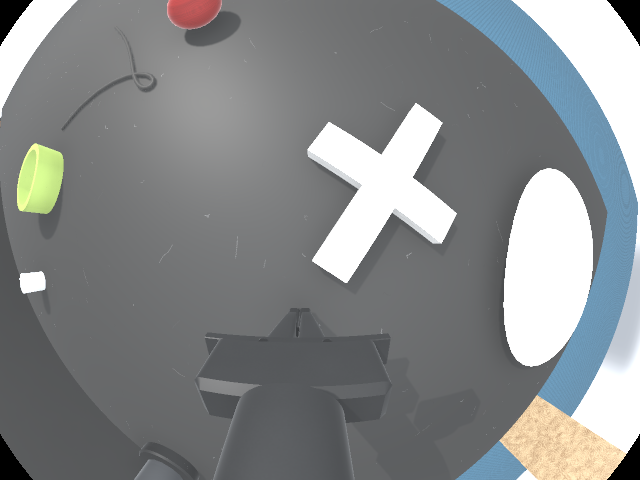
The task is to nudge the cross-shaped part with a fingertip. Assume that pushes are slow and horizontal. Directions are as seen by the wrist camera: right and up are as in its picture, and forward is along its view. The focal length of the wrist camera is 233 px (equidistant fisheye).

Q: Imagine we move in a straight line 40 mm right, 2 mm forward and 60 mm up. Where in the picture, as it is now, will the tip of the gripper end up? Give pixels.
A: [353, 233]

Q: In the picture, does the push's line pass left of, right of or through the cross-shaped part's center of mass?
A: Through it

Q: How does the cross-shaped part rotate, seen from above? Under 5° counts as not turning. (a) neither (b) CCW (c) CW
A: a
